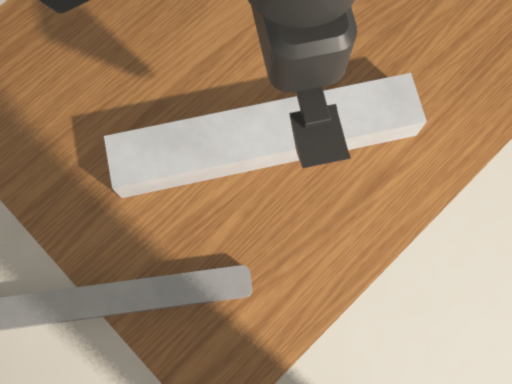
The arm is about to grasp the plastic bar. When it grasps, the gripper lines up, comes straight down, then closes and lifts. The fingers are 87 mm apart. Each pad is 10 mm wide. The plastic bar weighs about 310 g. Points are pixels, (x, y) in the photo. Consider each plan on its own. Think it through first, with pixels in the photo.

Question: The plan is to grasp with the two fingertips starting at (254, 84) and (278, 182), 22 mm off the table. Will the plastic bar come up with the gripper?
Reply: Way in: clear.
The fingers overlap it by 9 mm from their tips.
Width at the pads: 43 mm
Once gripped, the pads press on it head-on.
Weight: about 310 g
Center of mass: (265, 135), 1 mm horizontally from the middle of where it's gripped
The pads can hold that.
Answer: Yes

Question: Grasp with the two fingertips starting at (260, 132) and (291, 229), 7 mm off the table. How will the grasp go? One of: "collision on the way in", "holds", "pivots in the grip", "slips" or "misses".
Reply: Way in: a finger hits the plastic bar at (254, 121).
Answer: collision on the way in

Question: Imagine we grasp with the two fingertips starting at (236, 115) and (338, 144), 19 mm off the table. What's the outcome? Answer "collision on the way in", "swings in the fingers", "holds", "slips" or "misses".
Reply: Way in: a finger hits the plastic bar at (233, 114).
Answer: collision on the way in
